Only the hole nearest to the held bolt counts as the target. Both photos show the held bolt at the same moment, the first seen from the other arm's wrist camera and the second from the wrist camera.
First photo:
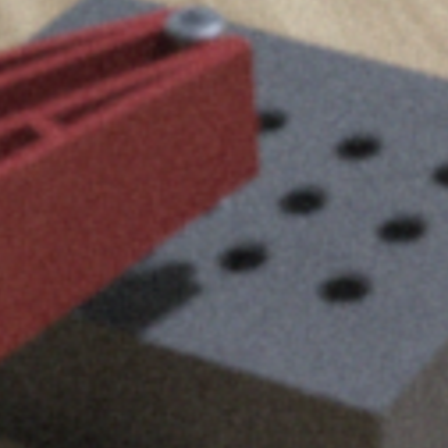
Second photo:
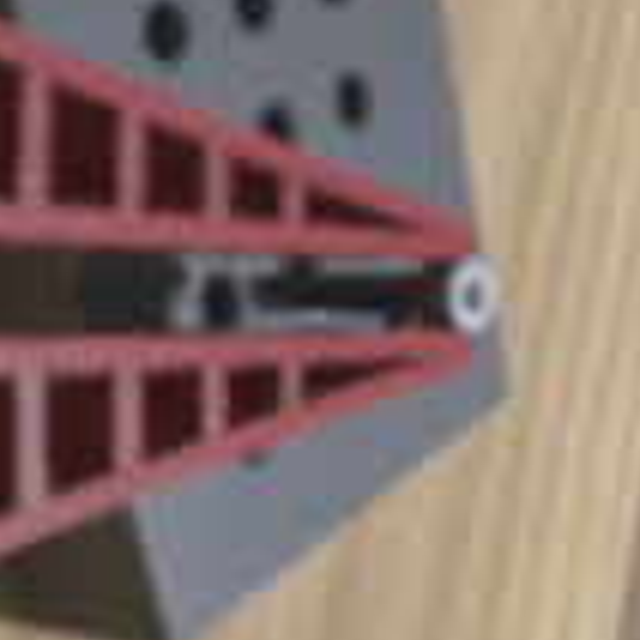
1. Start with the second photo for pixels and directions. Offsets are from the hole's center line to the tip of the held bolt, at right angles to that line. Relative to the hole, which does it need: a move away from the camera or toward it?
away
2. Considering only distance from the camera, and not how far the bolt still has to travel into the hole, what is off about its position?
It is too close to the camera
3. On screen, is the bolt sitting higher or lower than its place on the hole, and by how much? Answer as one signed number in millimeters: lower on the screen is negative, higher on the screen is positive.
+1.0 mm
